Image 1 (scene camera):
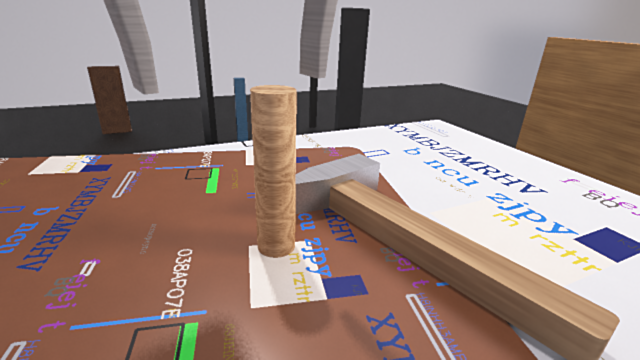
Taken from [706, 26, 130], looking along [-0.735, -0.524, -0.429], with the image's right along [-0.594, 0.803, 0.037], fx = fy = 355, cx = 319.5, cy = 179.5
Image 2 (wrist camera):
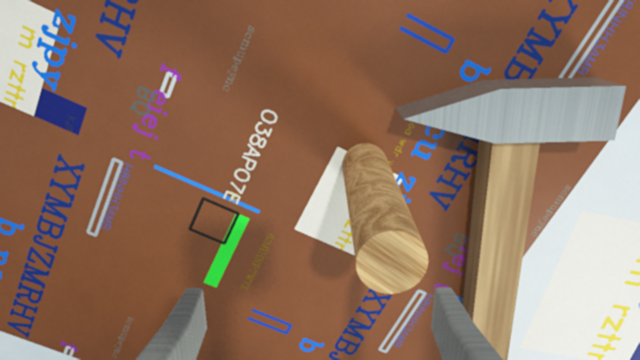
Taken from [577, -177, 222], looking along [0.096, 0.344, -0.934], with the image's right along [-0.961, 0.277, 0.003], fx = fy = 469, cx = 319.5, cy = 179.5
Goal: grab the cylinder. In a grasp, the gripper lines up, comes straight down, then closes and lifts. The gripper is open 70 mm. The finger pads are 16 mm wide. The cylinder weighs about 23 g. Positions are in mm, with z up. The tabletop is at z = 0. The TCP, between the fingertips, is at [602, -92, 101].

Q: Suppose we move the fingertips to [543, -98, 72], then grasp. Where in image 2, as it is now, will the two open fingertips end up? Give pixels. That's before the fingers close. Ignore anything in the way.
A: [374, 206] and [574, 206]

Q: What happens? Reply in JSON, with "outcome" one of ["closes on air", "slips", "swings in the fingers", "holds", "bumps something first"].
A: {"outcome": "bumps something first"}

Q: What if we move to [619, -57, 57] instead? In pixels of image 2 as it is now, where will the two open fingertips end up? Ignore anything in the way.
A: [220, 321] and [384, 321]

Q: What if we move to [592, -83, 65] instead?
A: [259, 265] and [442, 265]
